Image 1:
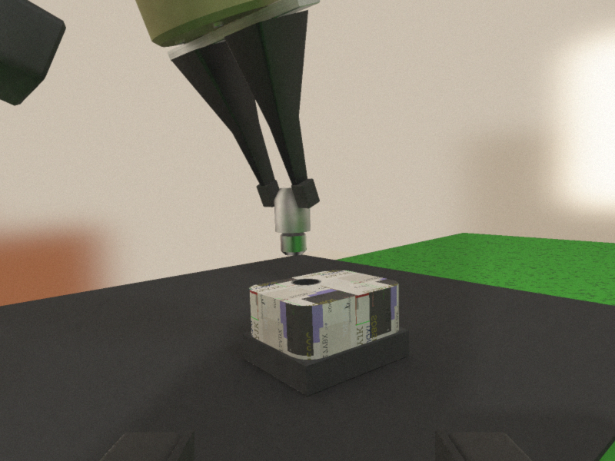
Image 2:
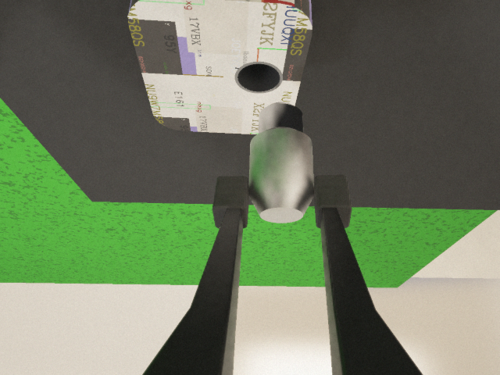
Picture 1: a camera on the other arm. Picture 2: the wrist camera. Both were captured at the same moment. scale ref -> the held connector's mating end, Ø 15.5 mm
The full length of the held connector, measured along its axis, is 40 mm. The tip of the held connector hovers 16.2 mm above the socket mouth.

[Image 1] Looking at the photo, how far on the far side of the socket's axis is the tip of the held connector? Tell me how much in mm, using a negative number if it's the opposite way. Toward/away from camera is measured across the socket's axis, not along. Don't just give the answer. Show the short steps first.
Image 1: leading end at (293, 254), socket at (306, 281)
Image 2: leading end at (280, 111), socket at (258, 78)
Let g be the gap along the axis, d the offset away from image 1's camera, and s the offset to the right in image 1
s ≈ -6.7 mm
In image 1 it looks 16.9 mm out along the axis: 0.97 g + 0.23 d = 16.9
In image 2 it looks 8.0 mm across the axis (right is positive): 0.77 d - 0.63 s = 8.0
Solving: g = 16.3 mm, d = 4.9 mm
=> 4.9
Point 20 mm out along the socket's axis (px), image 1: (304, 248)
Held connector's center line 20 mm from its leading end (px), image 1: (292, 220)
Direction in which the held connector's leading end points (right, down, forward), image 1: [0.03, 0.99, 0.11]
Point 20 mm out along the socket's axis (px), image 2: (257, 123)
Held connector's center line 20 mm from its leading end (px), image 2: (281, 160)
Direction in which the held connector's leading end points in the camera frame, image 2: [0.02, -0.91, 0.41]
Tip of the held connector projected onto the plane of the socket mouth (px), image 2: (280, 74)
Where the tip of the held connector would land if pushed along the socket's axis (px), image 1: (294, 280)
